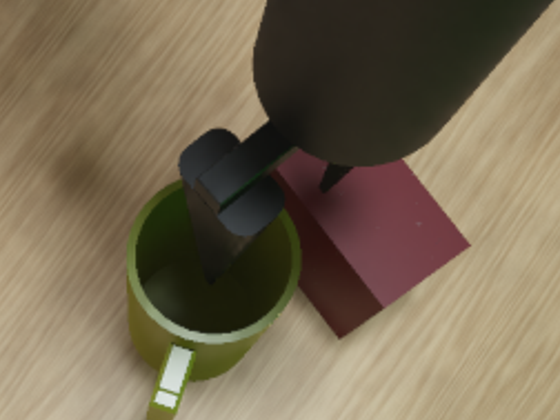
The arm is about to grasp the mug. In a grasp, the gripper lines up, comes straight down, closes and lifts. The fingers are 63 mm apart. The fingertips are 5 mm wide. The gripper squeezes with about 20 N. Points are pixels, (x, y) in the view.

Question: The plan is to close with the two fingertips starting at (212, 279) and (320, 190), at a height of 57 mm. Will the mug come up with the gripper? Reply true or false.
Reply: true
